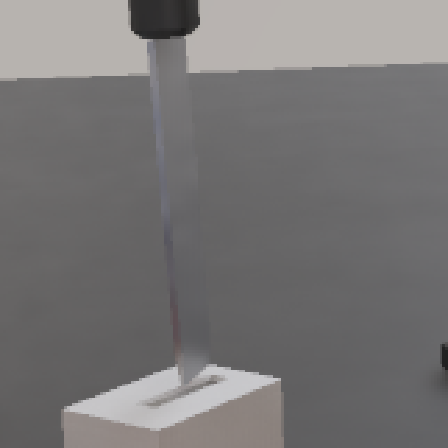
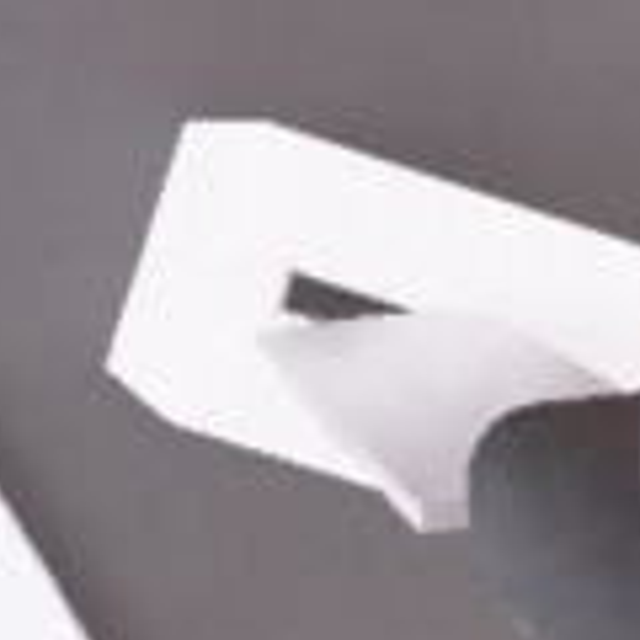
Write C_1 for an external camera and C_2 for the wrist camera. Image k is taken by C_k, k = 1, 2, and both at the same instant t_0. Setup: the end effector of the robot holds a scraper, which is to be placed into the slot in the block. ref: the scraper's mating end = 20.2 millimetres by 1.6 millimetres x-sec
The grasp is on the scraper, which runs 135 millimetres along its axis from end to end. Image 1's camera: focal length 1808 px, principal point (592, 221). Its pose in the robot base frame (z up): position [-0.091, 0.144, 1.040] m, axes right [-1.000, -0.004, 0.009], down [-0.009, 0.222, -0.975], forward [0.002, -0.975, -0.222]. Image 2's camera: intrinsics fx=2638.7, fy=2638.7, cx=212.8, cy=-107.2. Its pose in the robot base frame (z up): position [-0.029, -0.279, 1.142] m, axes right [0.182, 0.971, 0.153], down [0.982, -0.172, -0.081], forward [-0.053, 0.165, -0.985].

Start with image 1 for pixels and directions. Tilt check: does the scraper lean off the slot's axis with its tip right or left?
right
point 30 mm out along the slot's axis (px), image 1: (177, 256)
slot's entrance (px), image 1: (183, 390)
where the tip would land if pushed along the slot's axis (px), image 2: (352, 321)
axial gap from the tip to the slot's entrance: 1.9 mm
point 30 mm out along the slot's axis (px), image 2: (498, 362)
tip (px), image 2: (357, 323)
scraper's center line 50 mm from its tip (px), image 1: (176, 150)

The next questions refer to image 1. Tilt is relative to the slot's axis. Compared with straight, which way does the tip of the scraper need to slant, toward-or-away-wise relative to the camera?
Away from the camera

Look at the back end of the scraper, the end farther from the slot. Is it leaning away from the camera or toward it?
Away
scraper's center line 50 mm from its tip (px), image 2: (493, 425)

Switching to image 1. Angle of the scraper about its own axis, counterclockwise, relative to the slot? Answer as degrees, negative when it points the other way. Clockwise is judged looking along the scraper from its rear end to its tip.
23.7
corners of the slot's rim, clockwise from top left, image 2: (294, 269), (534, 348), (521, 389), (281, 311)

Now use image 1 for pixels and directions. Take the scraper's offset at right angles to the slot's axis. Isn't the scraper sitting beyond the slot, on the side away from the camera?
Yes

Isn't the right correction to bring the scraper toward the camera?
Yes
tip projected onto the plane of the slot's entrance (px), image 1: (195, 384)
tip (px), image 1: (195, 375)
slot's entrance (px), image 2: (408, 330)
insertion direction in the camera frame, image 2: [-0.15, 0.08, 0.98]

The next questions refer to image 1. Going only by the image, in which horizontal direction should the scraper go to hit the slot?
Leftward

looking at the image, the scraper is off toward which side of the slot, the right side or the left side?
the right side

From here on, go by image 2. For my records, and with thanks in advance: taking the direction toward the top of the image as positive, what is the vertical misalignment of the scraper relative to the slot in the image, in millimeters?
+0.8 mm

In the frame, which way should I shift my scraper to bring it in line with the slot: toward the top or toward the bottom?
bottom
